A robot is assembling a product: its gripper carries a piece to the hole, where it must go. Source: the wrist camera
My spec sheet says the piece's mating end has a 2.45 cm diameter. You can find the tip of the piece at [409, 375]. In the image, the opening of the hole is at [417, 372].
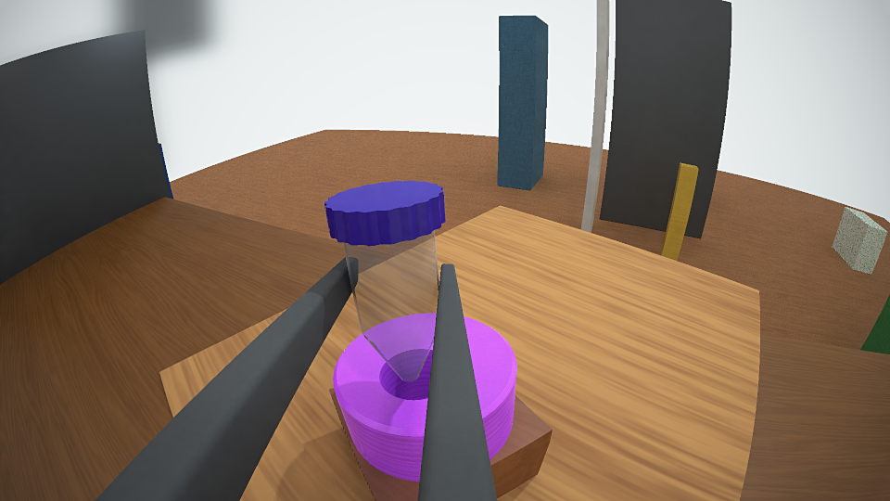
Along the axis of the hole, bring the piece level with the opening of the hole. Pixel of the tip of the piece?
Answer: [411, 385]
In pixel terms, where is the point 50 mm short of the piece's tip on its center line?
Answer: [388, 232]
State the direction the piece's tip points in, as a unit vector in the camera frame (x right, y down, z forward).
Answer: [0.07, 0.93, 0.37]
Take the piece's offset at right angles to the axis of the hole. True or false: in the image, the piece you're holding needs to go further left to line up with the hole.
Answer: False
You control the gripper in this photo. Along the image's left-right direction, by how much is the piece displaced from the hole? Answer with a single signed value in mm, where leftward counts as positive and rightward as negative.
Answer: +2.7 mm
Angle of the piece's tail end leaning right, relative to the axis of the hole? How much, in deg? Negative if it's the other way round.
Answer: 0
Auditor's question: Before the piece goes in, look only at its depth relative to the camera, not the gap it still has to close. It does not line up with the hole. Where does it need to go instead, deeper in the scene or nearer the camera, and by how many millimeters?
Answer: Deeper in the scene, 5.9 mm
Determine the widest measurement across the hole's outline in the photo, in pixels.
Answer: 77 px
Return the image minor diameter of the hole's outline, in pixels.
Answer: 50 px
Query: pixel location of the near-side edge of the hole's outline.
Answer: [422, 399]
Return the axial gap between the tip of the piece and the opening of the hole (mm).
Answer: 4.4 mm
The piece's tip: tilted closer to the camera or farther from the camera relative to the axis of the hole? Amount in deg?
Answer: 0°
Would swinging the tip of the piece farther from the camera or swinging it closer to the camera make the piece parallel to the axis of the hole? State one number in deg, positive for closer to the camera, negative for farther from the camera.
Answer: 0
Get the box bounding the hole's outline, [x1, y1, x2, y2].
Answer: [379, 349, 455, 399]
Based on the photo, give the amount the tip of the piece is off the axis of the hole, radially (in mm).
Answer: 6.5 mm
